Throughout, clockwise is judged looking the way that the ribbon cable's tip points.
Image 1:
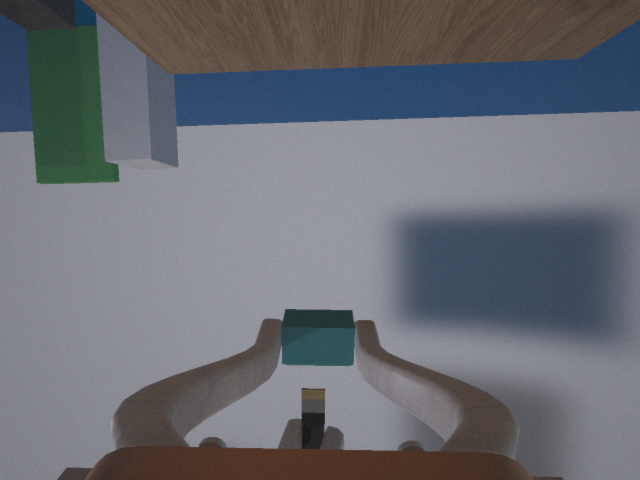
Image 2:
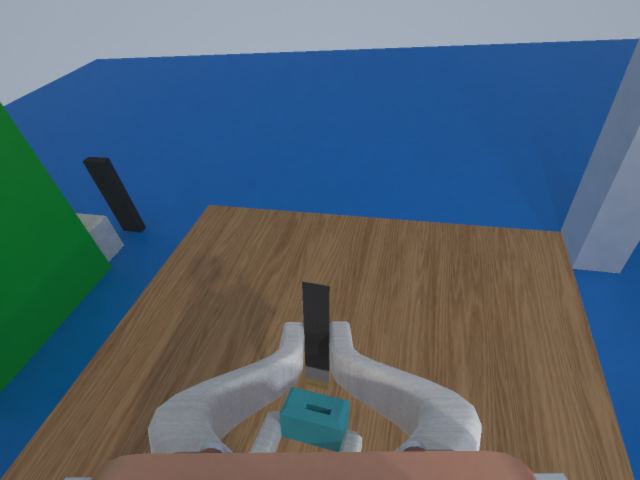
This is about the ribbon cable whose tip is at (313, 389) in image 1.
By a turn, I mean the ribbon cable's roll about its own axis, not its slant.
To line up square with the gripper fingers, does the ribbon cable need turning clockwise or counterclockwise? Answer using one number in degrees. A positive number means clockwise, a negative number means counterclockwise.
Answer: -16
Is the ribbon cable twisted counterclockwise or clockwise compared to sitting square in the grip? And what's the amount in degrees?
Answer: Clockwise, 16°
